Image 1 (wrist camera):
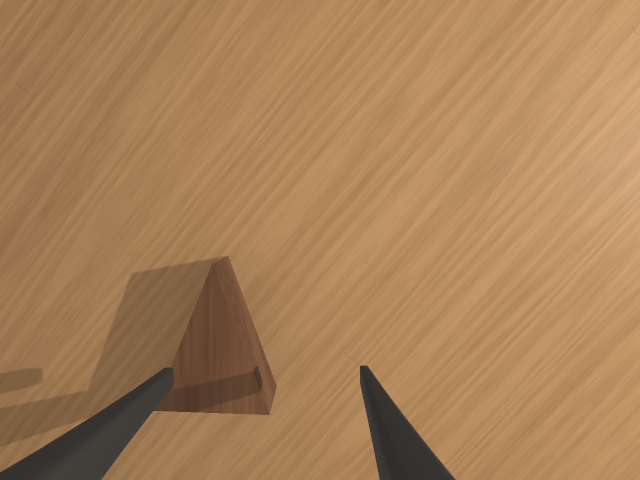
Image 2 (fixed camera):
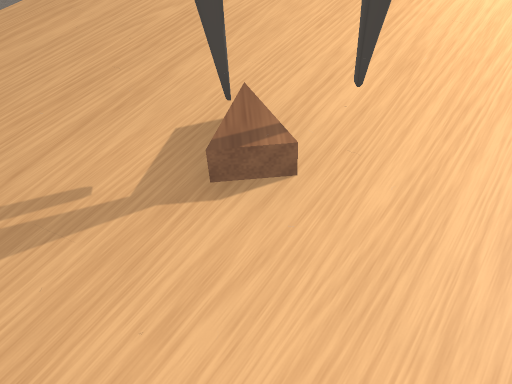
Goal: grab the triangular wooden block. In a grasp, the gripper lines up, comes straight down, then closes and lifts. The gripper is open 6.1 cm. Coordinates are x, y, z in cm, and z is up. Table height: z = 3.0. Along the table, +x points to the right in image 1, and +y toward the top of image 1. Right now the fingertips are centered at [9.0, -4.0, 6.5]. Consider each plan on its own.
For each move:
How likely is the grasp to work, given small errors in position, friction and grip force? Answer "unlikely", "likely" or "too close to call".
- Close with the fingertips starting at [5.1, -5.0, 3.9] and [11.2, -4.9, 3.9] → unlikely
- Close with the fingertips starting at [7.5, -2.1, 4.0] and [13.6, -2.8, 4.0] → unlikely
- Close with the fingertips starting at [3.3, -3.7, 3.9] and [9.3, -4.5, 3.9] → likely
